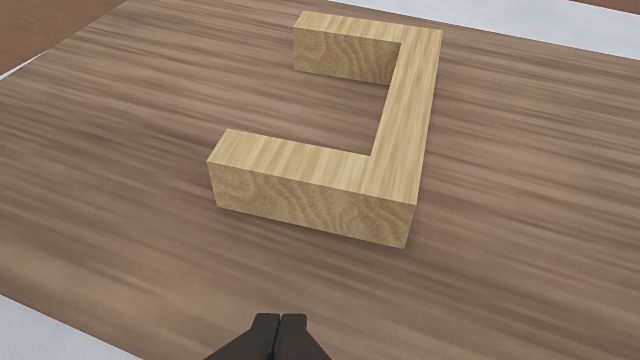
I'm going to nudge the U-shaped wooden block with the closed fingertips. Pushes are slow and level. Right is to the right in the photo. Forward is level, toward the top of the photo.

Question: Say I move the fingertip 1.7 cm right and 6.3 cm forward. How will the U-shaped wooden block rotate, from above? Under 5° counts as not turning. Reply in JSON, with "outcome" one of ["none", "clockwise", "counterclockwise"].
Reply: {"outcome": "none"}

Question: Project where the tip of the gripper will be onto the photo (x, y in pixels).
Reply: (332, 178)

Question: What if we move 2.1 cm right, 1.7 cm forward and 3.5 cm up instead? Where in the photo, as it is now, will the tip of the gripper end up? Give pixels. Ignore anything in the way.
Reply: (355, 213)

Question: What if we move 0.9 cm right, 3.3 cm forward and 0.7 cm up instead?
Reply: (312, 227)

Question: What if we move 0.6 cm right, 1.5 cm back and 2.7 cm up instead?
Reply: (298, 342)

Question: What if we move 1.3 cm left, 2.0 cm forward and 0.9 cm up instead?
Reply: (242, 255)
